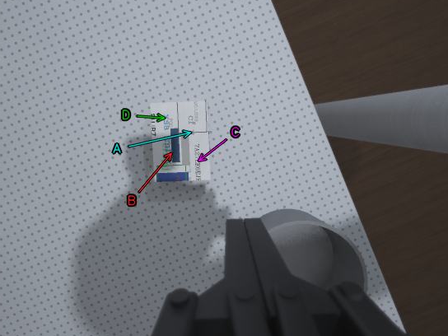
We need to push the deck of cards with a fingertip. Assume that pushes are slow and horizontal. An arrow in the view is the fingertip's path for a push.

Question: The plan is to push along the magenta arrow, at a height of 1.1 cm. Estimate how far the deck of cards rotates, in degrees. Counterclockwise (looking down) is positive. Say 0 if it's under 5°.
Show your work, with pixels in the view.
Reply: The push goes from (226, 139) to (199, 160).
In the view, it goes mostly left.
The center of mass is at (181, 141).
The push's line passes below the center of mass.
Pushing left, below the center of mass, turns it clockwise.
Answer: -23
